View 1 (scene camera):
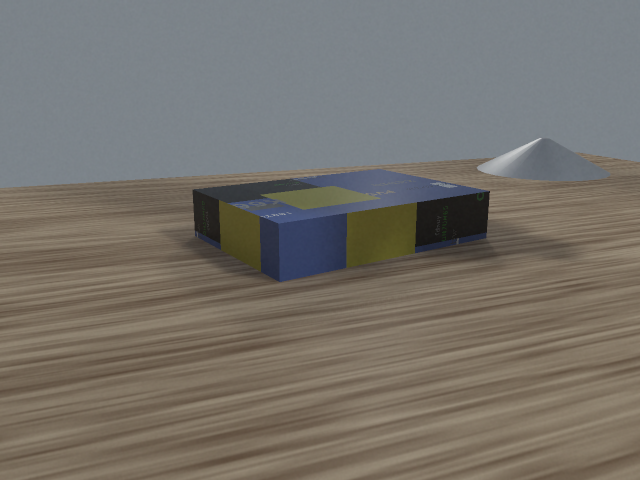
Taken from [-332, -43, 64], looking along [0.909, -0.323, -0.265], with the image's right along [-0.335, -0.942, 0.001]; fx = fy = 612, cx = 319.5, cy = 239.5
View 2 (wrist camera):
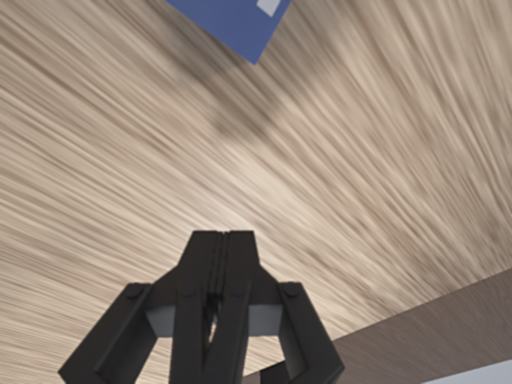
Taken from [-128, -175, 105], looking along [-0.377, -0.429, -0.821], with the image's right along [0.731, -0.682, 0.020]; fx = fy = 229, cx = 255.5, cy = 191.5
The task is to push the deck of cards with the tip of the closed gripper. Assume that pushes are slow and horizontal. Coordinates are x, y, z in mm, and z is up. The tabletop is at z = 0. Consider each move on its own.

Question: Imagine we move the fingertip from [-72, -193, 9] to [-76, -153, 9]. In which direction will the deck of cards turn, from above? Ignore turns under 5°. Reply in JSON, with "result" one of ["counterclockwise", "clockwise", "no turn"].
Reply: {"result": "counterclockwise"}

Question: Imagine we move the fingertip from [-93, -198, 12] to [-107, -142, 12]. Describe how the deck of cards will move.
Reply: It slides along with almost no turn.
